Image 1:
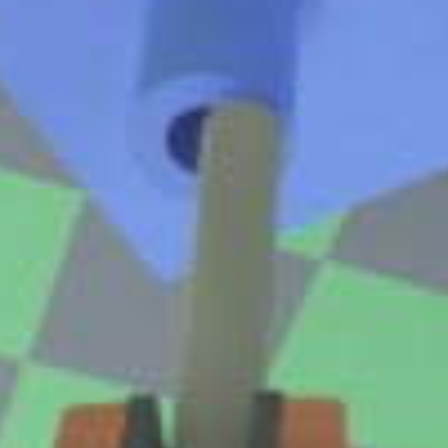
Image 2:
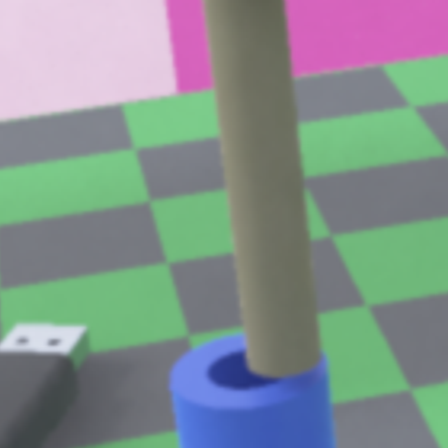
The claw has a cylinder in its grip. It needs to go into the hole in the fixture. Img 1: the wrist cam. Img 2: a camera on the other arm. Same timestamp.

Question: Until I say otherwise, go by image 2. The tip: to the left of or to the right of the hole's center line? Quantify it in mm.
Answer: right, 3 mm

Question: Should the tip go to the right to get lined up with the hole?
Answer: no

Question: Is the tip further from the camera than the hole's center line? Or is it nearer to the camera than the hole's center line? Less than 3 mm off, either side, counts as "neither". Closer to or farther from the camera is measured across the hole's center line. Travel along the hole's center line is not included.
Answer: neither

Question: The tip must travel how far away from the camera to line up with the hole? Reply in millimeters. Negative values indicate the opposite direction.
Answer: +2
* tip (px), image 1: [243, 132]
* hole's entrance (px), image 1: [210, 142]
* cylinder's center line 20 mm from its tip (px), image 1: [228, 303]
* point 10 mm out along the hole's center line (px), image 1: [202, 223]
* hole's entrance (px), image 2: [249, 368]
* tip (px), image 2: [285, 358]
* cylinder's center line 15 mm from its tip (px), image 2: [266, 195]
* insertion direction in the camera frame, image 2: [0.08, 0.90, 0.43]
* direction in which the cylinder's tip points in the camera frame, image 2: [0.08, 0.90, 0.43]
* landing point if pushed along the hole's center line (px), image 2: [286, 373]
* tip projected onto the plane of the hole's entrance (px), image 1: [244, 122]
